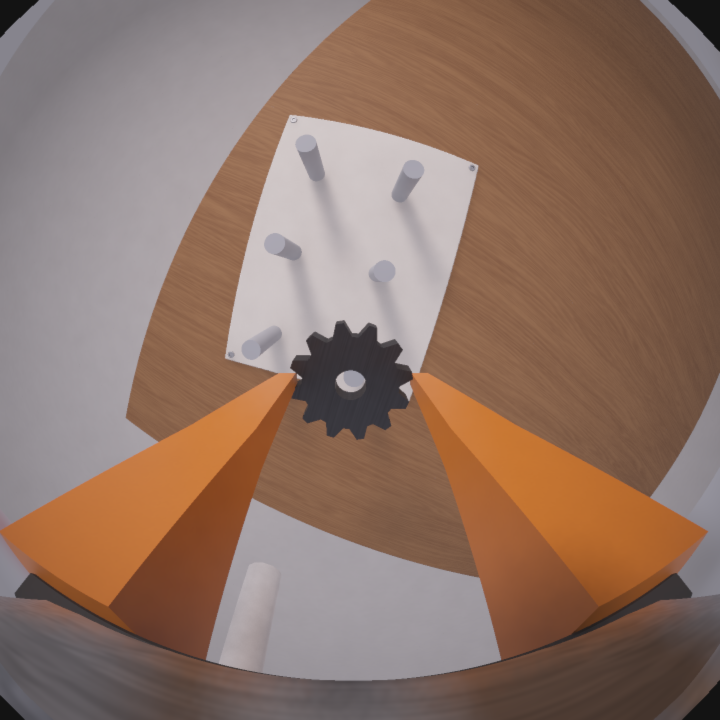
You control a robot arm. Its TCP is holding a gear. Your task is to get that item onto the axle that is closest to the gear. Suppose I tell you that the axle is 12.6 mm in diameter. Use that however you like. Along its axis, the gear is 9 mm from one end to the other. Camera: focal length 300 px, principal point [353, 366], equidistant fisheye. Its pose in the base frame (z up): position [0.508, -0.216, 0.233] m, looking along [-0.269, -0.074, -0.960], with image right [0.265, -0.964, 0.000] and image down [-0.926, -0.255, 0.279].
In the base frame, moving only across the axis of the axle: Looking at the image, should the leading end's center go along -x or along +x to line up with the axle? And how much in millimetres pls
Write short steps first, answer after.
Move right ≈ 1.6 mm, along [0.26, -0.97, 0.00]
Move farther from the camera ≈ 14.3 mm, along [-0.97, -0.26, 0.00]
x: 1.6 × 0.26 + 14.3 × -0.97 = -13.5 mm
Final answer: -x, 13.5 mm

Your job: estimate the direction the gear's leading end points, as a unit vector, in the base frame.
[0.01, 0.00, -1.00]

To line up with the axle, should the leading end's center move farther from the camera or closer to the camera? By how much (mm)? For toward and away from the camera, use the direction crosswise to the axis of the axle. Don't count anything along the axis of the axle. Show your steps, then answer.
Leading end at [350, 378], axle at [353, 377]
Gap along the axis ≈ 44.5 mm
Pushed straight on, it lands at [351, 354]
Its miss has a component of 23.0 px closer to the camera
Scale that way ≈ 1.61 px/mm
Offset = 23.0 / 1.61 = 14.3 mm
Final answer: Farther, 14.3 mm

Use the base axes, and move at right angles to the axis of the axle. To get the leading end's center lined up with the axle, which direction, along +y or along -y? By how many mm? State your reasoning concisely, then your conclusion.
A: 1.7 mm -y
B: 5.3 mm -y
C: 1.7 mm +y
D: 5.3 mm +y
Move right ≈ 1.6 mm, along [0.26, -0.97, 0.00]
Move farther from the camera ≈ 14.3 mm, along [-0.97, -0.26, 0.00]
y: 1.6 × -0.97 + 14.3 × -0.26 = -5.3 mm
Final answer: B

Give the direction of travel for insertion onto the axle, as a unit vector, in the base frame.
[0.00, 0.00, -1.00]

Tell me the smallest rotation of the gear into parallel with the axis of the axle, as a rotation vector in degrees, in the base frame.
[0, 0, 0]

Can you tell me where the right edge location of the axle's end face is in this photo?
[364, 377]

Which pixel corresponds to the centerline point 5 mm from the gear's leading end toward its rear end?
[350, 382]

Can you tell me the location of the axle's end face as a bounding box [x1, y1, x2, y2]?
[343, 367, 364, 387]

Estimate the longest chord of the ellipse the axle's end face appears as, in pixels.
21 px

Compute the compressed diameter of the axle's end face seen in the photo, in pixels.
20 px

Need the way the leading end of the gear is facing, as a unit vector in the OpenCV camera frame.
[0.00, -0.28, 0.96]

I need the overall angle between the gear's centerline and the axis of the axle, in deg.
0 degrees
